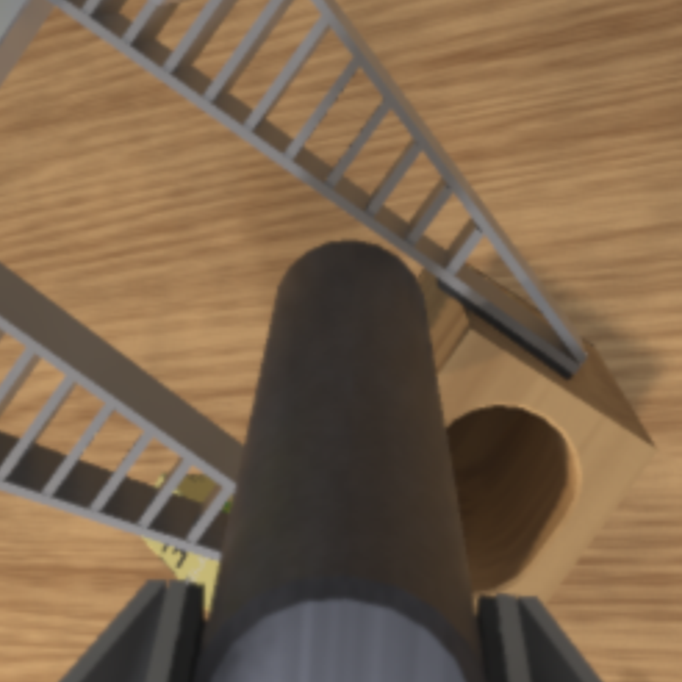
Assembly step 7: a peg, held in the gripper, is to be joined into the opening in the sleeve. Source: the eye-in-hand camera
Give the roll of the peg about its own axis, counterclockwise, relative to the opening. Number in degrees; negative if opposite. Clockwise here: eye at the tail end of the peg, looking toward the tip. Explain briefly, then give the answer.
Across its tip, its midline runs from (280,334) to (415,343)
Matched to the opening, that would run from (291,301) to (404,375)
So it's rolled about 30° counterclockwise
=> 30
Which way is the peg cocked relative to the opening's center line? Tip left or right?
right
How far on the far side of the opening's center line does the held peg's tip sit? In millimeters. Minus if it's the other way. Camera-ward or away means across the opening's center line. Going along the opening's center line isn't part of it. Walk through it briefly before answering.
Tip at (347,338), opening at (485,501)
Gap along the axis ≈ 3.0 mm
Pushed straight in, it lands at (347,332)
Its miss has a component of 192.7 px towards the camera
Scale that way ≈ 6.67 px/mm
Offset = 192.7 / 6.67 = 28.9 mm
=> -28.9
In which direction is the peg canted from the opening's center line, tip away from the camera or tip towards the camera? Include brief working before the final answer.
Tip at (347,338)
50 mm back along its center line: (344,464)
If it were straight, that would be at (362,475)
The difference has a component of 14.2 px towards the camera
At about 8.73 px/mm, that's 14.2 / 8.73 = 1.6 mm
Its tail end leans asin(1.6 / 50) = 2° that way, so its tip points away from the camera
=> away
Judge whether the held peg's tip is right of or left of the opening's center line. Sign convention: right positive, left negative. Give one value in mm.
-14.3
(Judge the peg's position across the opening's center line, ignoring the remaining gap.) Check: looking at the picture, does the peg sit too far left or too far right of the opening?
Too far left
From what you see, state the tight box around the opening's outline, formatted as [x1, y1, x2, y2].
[394, 407, 576, 593]
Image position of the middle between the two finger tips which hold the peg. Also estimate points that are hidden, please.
(339,664)
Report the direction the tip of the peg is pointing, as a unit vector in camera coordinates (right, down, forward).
[0.06, -0.12, 0.99]
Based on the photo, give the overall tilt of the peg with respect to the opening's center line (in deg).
3
